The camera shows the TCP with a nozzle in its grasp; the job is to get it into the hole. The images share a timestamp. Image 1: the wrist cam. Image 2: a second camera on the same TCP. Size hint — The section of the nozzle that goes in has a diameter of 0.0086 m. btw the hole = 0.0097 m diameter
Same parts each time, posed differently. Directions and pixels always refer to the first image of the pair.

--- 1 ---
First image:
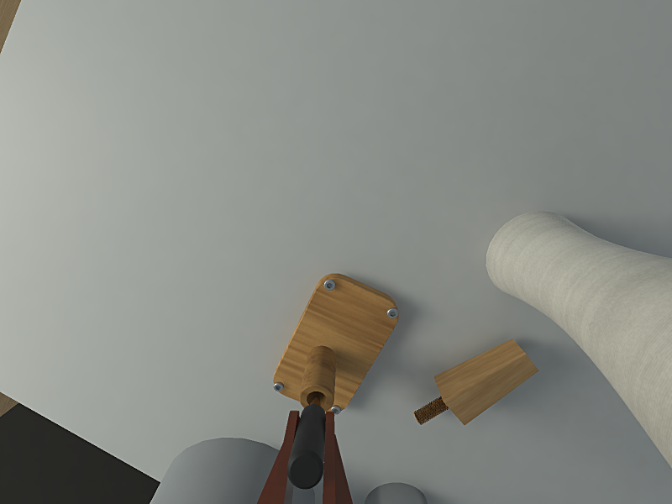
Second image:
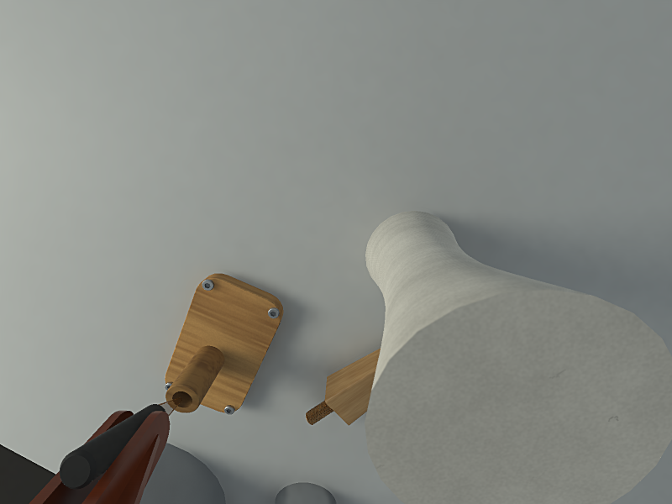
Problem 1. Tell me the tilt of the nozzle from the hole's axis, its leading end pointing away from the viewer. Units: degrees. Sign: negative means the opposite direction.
25

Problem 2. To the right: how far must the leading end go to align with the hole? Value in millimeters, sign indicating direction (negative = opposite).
0

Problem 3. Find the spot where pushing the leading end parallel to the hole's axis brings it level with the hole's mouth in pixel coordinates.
(316, 397)

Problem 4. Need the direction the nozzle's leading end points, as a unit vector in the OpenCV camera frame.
[-0.01, 0.14, 0.99]

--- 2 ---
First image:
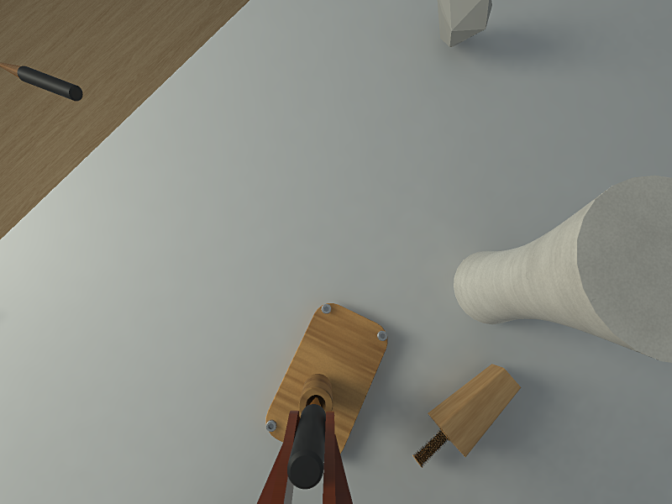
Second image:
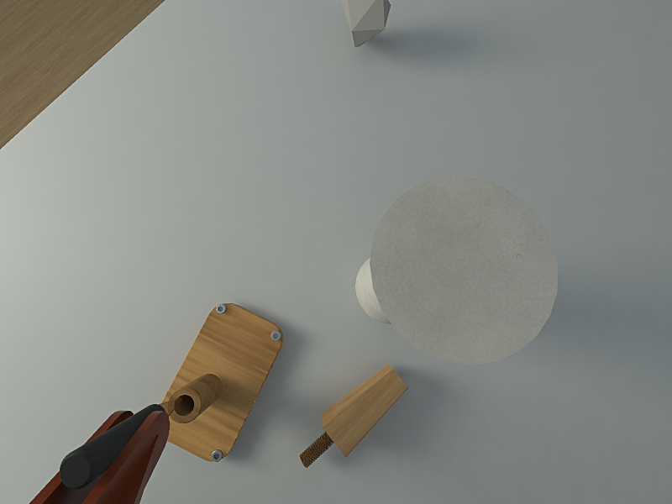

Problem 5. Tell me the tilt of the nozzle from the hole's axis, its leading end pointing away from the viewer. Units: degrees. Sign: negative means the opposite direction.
-2

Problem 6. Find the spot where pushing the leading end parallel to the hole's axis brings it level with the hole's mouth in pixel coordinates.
(316, 396)

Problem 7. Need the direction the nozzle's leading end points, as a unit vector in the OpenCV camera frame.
[-0.01, 0.14, 0.99]

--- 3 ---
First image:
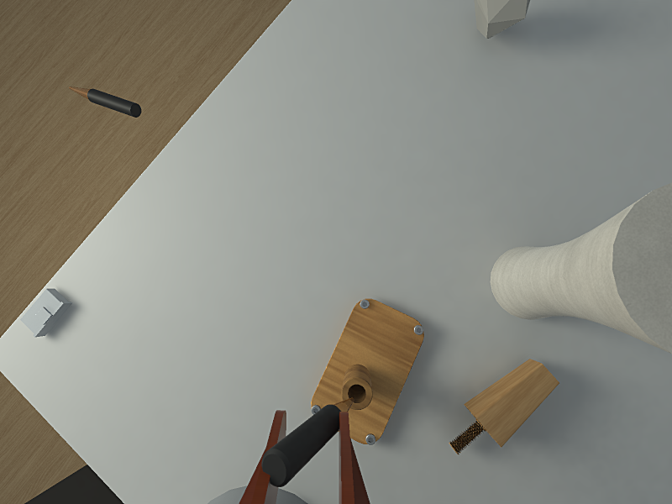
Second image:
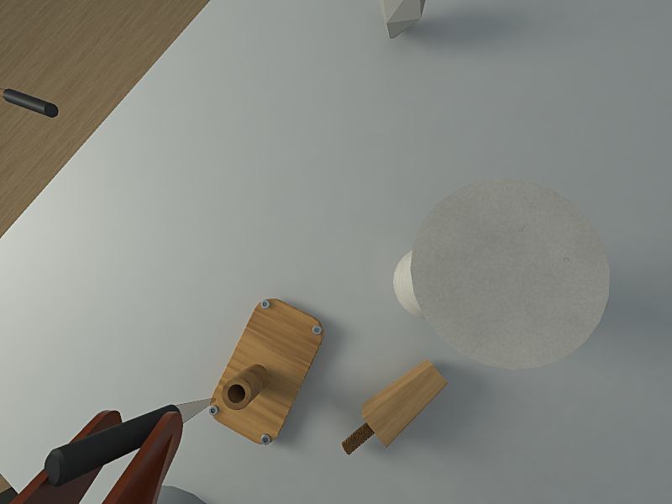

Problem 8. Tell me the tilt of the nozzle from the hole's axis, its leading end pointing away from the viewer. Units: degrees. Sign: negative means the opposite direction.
-3

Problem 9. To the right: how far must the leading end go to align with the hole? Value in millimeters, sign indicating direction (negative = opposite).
2

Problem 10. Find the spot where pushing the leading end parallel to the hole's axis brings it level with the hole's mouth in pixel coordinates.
(353, 385)

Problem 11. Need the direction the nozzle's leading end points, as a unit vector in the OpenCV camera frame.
[0.41, 0.10, 0.91]

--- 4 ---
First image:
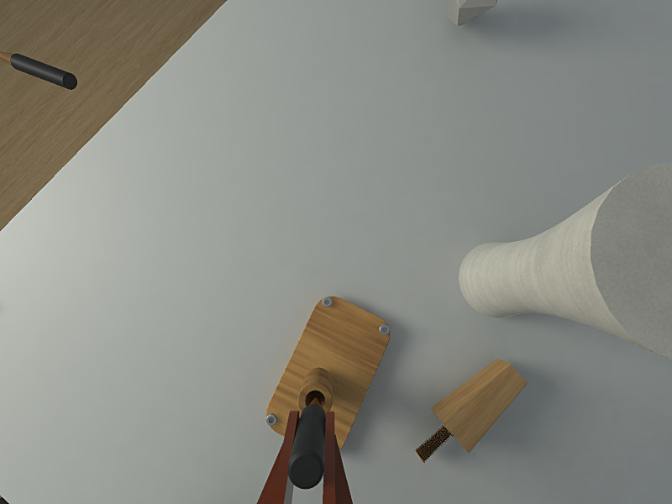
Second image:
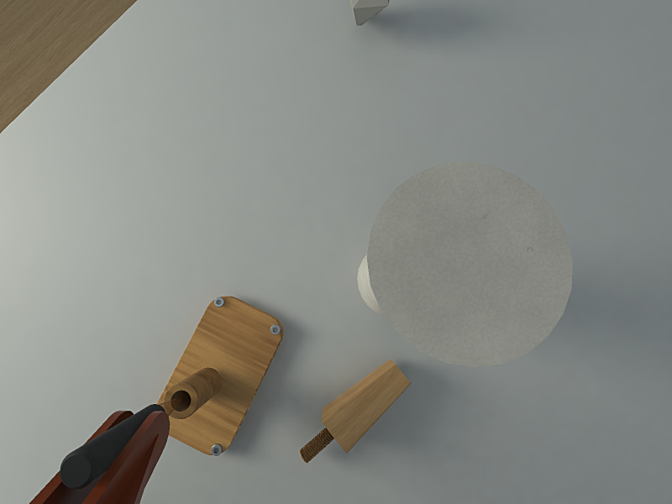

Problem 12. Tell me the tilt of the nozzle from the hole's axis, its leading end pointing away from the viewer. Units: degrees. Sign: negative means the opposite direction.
0

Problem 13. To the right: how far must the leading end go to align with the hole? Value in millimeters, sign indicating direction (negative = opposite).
0

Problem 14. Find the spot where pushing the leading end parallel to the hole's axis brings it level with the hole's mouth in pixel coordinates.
(316, 398)

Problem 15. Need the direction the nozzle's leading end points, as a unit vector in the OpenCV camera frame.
[-0.02, 0.14, 0.99]

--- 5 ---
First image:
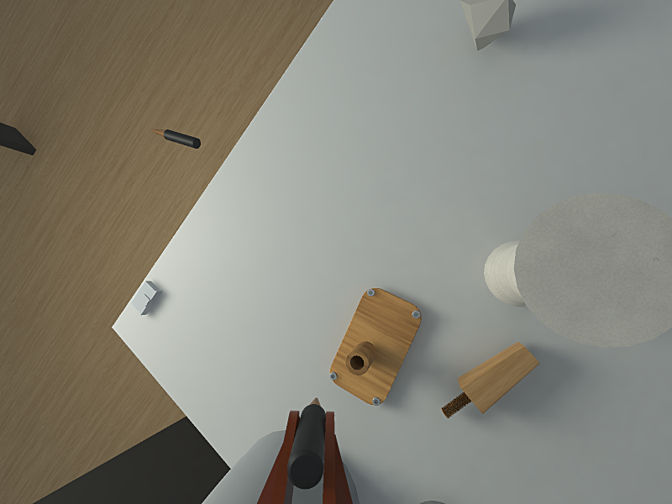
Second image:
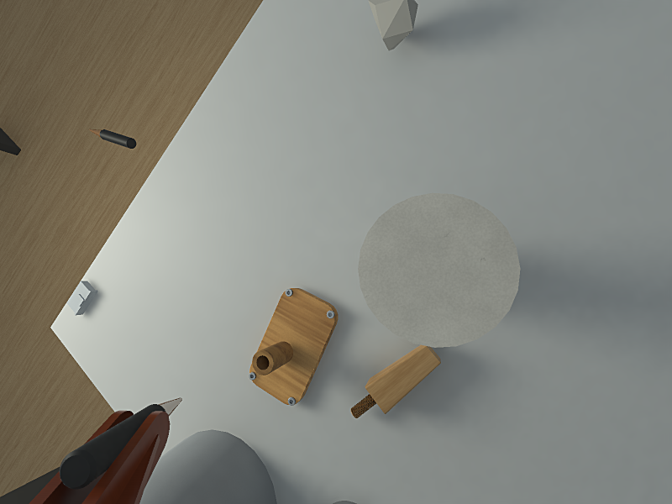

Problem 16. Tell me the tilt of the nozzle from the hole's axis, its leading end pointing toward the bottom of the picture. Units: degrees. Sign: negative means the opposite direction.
3

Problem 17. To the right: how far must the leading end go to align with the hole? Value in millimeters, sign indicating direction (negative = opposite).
4

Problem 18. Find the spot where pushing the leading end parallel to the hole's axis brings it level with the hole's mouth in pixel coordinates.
(350, 362)

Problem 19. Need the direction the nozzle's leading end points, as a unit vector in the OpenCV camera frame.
[-0.01, 0.14, 0.99]

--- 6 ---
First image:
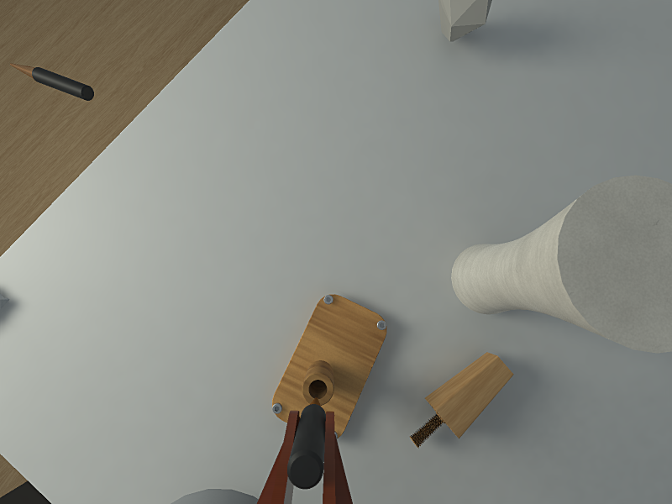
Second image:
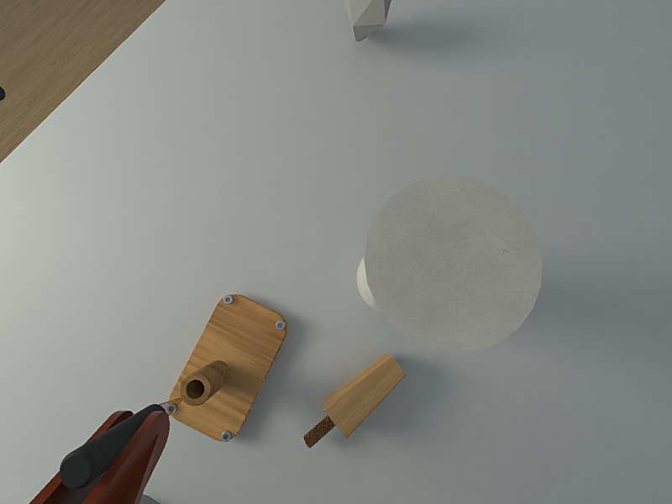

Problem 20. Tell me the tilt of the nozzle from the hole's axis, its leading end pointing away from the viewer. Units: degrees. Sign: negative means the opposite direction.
0

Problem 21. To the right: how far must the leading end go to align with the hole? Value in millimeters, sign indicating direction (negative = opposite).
0

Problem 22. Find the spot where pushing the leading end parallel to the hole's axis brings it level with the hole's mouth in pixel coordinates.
(317, 389)

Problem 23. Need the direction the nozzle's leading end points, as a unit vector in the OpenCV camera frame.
[-0.01, 0.14, 0.99]
